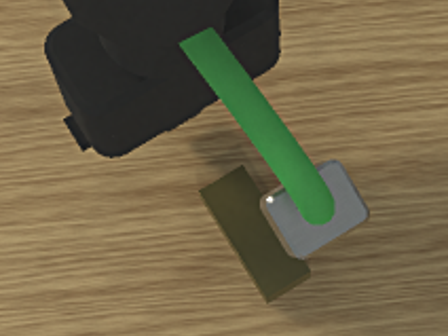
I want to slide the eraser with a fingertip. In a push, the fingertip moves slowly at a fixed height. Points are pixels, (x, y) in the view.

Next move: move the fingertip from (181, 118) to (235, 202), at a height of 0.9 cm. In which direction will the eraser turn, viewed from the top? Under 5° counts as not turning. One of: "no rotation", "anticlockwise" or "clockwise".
no rotation

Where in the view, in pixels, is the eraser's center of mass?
(254, 234)

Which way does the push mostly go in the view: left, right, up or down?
down
